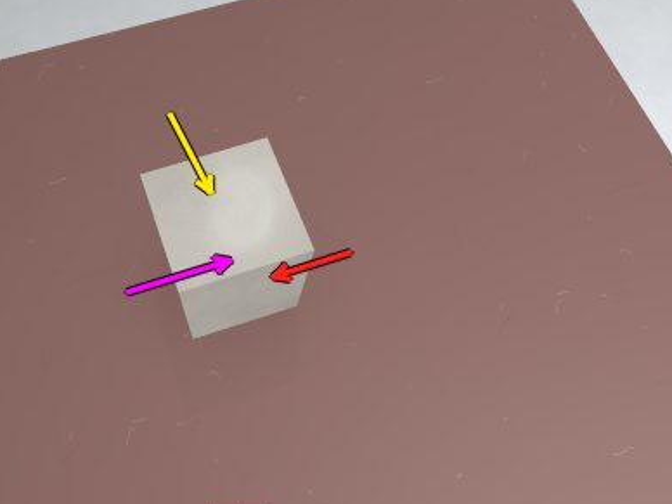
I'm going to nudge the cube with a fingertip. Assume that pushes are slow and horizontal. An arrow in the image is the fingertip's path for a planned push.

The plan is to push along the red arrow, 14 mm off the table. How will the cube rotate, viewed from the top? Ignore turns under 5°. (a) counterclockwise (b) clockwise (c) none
b
